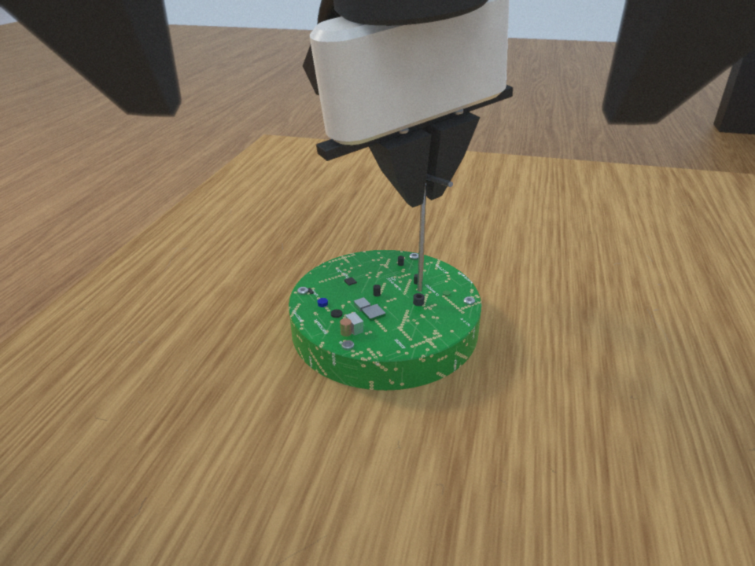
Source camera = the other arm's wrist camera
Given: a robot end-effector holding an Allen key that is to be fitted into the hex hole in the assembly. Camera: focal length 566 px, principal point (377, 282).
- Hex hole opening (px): (418, 296)
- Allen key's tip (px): (419, 290)
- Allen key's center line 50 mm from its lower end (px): (422, 211)
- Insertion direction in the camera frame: [0.01, 0.83, 0.55]
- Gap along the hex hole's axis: 2.8 mm
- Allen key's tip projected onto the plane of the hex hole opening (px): (419, 294)
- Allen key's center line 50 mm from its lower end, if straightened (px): (422, 217)
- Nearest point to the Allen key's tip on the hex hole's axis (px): (419, 292)
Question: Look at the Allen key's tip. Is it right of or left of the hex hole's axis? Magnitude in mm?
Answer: Right, 0.4 mm
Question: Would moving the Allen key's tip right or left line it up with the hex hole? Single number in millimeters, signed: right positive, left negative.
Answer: -0.4
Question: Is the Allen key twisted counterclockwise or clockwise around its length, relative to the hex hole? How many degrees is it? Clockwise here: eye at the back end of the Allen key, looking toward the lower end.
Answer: Can't tell exactly from this view: somewhere between 28° clockwise and 49° counterclockwise. I'd look again from closer, or from another side.
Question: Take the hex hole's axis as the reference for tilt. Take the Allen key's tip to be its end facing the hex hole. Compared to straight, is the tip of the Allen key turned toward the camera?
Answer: Yes
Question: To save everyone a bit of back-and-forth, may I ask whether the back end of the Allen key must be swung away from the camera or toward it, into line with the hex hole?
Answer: Toward
